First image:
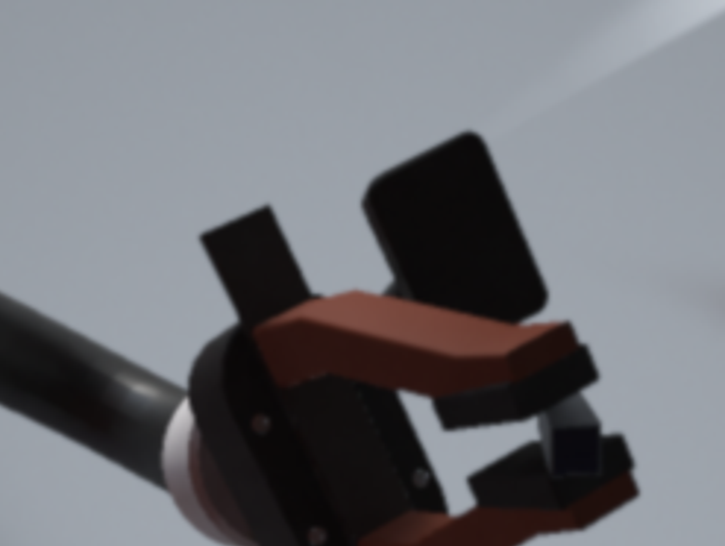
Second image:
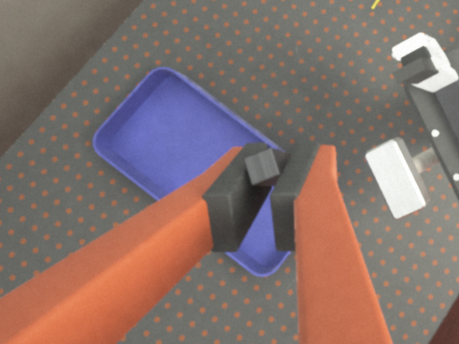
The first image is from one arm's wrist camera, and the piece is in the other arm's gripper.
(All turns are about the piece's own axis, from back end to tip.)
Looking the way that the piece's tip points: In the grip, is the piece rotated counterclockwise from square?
yes
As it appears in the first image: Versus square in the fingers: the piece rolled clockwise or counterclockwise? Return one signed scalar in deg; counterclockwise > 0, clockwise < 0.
-21.0
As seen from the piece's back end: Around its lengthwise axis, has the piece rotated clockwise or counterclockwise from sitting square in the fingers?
counterclockwise
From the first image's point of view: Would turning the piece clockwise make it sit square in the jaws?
no
